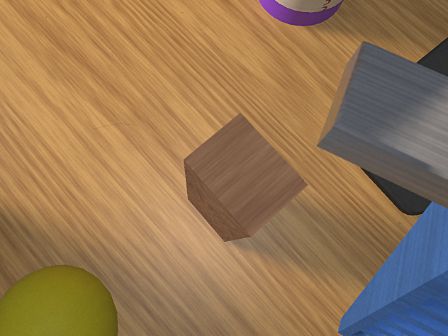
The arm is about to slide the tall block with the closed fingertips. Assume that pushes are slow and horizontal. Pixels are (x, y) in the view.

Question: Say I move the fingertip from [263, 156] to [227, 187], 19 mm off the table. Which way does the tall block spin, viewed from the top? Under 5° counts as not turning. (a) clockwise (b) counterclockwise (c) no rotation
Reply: b
